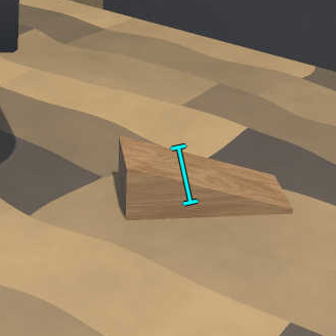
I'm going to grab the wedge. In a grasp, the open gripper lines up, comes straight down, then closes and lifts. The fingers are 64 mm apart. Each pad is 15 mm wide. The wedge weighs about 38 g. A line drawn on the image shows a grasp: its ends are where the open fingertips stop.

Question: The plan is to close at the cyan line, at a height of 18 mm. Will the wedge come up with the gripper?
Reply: Yes.
